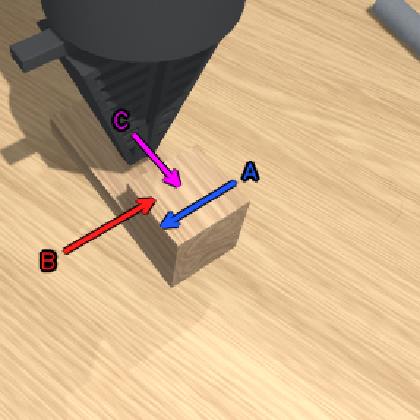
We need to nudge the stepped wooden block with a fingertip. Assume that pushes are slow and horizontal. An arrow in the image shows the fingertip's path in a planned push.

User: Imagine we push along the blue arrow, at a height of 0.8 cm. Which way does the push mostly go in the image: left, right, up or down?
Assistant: left

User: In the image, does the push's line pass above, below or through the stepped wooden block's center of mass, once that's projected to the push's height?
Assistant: Below it

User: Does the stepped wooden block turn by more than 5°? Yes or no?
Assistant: Yes
